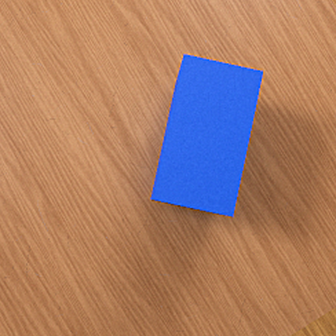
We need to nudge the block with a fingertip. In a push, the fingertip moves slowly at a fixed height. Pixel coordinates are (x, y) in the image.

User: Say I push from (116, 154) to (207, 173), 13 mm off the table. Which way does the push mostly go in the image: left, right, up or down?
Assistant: right

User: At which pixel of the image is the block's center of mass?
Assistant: (200, 142)

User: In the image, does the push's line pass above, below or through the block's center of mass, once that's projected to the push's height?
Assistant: Below it

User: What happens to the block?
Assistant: It slides, and turns counterclockwise by about 50° (seen from above).
